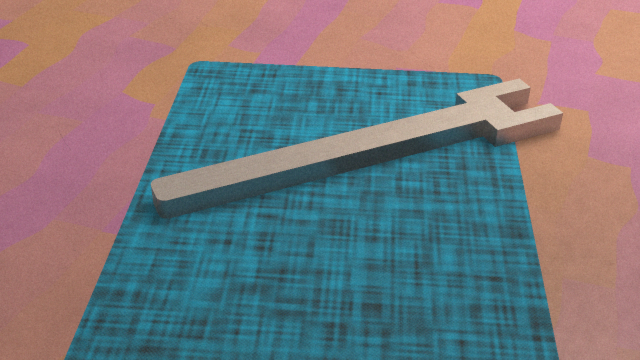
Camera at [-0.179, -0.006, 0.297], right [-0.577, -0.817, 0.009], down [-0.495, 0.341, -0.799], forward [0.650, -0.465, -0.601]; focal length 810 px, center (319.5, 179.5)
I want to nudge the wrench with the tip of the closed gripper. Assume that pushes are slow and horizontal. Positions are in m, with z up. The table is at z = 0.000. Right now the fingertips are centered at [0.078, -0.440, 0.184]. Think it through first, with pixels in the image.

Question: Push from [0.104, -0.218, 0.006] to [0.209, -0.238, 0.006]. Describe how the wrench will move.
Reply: Center of mass: [381, 143]
Path: [332, 215] to [264, 121]
Looking along the push, its line passes 0.059 m left of the center of mass.
Pushing on the left turns it clockwise.
Answer: It slides, and turns clockwise by about 30° (seen from above).
